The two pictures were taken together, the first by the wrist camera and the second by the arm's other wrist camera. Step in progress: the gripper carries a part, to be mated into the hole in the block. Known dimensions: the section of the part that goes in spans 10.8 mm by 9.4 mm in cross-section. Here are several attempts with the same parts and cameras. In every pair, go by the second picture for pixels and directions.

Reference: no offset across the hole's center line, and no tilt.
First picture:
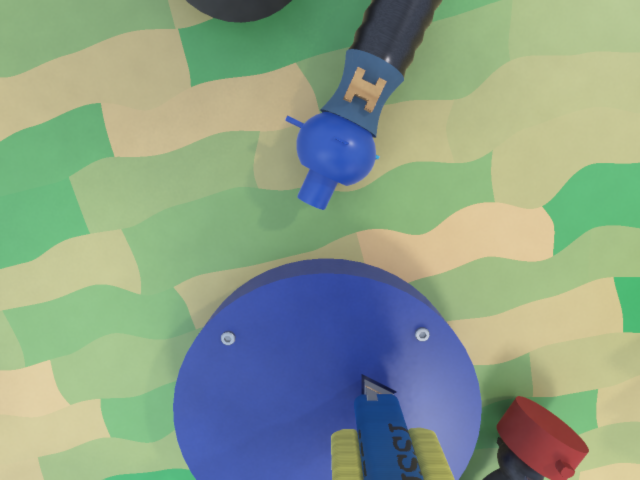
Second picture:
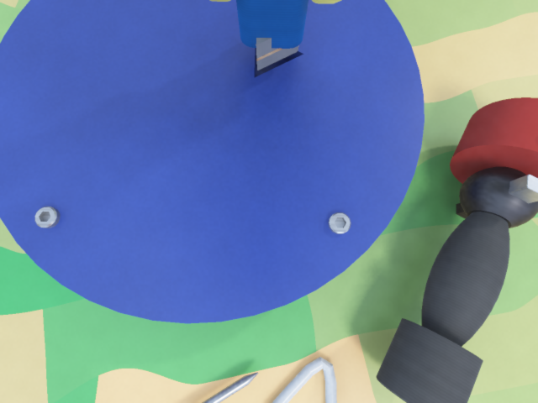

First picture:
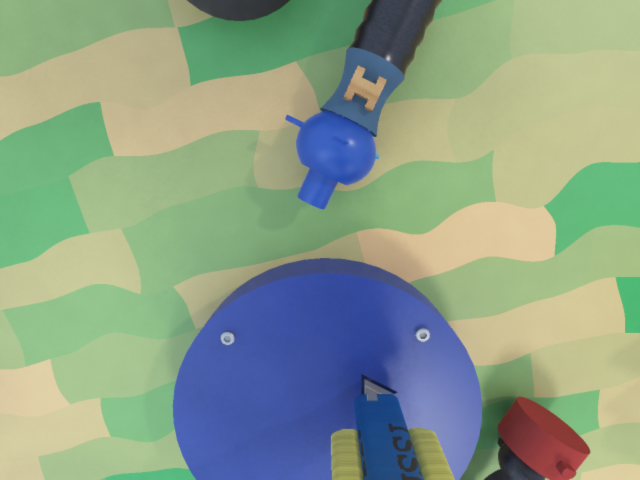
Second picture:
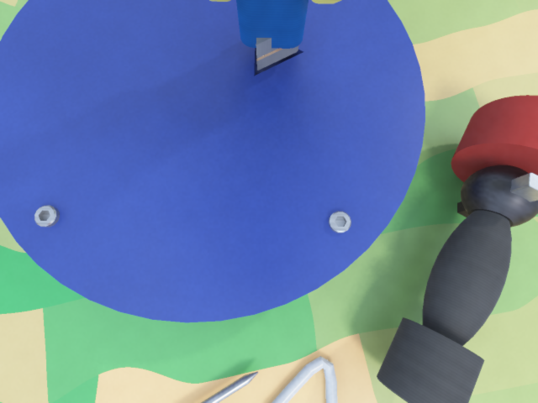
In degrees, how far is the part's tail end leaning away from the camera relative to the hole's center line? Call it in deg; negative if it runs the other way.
0
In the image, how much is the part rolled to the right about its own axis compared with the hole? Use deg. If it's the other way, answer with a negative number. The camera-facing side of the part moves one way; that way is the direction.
0
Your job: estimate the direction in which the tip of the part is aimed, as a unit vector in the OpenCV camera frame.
[-0.01, 0.22, 0.97]

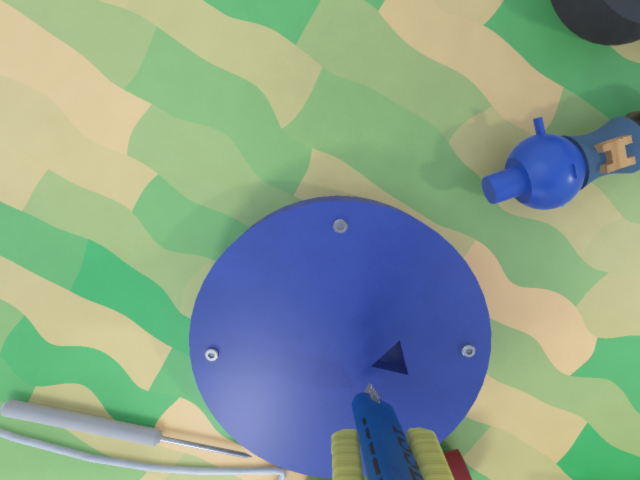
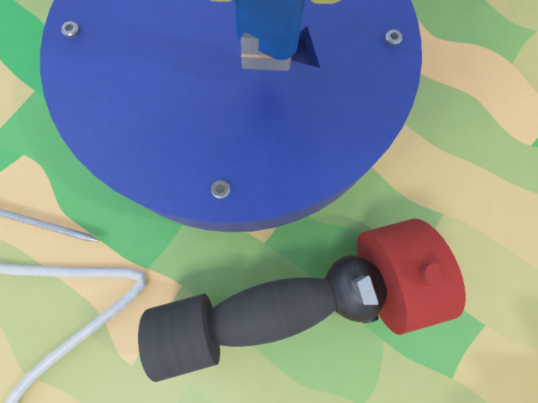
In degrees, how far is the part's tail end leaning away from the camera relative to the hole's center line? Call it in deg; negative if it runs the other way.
8
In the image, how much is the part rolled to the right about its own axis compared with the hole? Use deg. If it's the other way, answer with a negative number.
16
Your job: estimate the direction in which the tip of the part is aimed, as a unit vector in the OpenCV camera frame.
[-0.05, 0.35, 0.93]

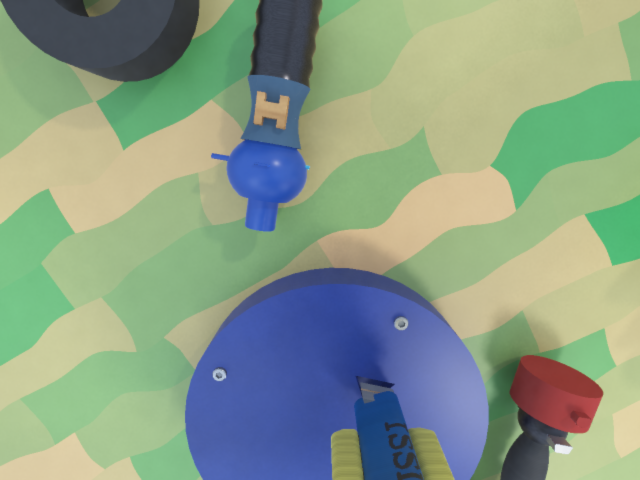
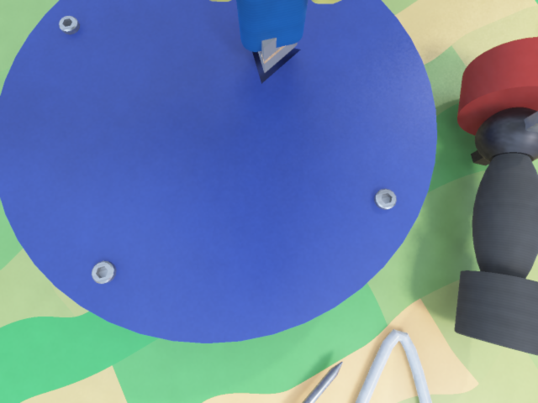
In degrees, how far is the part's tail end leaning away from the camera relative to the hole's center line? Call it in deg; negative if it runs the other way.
0
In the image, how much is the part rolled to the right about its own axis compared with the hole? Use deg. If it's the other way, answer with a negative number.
0
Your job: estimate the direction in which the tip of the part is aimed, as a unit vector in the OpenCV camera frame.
[-0.01, 0.23, 0.97]

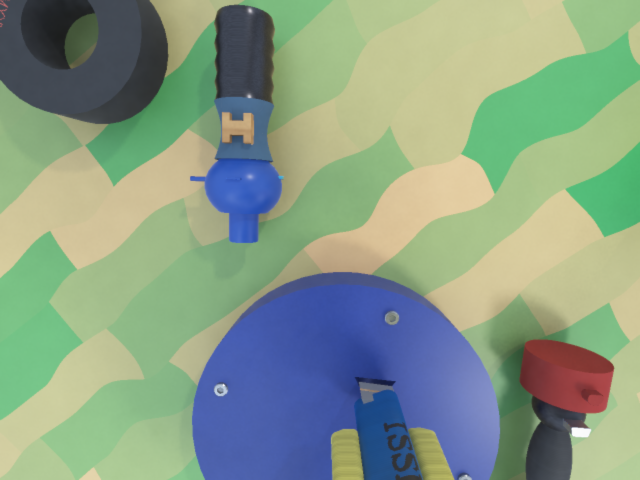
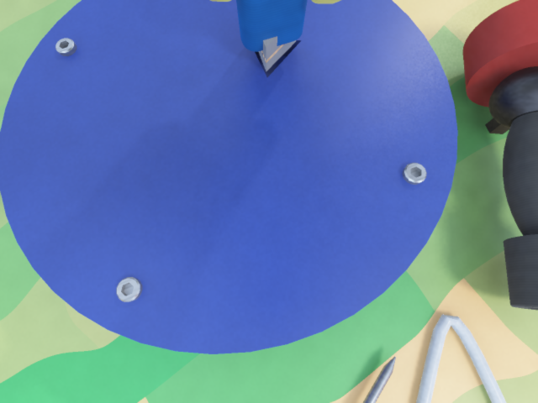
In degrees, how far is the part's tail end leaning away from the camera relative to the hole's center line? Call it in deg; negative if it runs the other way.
-6
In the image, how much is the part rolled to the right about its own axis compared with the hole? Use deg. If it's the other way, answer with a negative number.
-3
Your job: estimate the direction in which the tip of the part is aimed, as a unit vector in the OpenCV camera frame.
[-0.01, 0.19, 0.98]
